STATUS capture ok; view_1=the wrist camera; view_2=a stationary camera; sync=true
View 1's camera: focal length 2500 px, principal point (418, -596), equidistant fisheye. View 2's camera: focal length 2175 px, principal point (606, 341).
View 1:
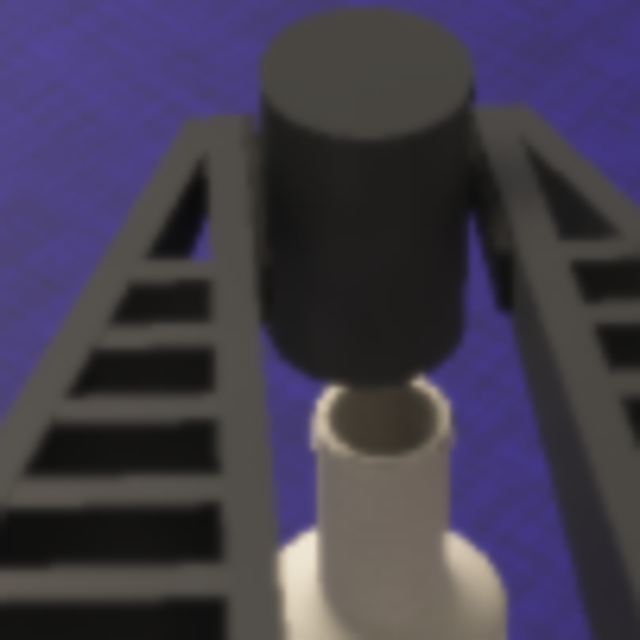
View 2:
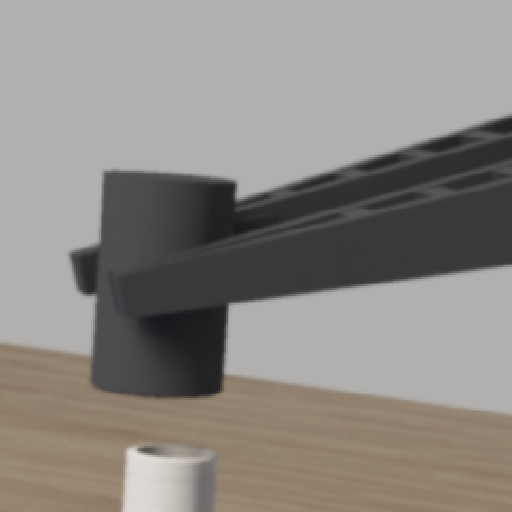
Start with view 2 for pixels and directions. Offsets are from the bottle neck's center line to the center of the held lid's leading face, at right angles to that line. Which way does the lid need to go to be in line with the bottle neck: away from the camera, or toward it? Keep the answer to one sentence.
It needs to go away from the camera.
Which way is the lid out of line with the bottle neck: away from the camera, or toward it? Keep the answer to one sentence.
It is out of line toward the camera.
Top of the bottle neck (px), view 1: (383, 416)
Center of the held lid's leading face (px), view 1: (365, 322)
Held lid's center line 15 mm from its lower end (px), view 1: (365, 176)
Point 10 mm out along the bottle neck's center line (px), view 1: (384, 326)
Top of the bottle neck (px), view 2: (173, 451)
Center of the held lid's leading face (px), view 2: (156, 388)
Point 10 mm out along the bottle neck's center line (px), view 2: (178, 369)
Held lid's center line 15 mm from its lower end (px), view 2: (165, 262)
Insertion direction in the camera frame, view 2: [-0.09, 0.99, 0.11]
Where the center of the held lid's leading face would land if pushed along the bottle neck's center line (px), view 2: (152, 453)
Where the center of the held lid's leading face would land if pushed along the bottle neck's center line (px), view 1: (365, 392)
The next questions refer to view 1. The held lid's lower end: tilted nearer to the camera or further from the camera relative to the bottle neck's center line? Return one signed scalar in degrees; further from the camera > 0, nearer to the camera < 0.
0
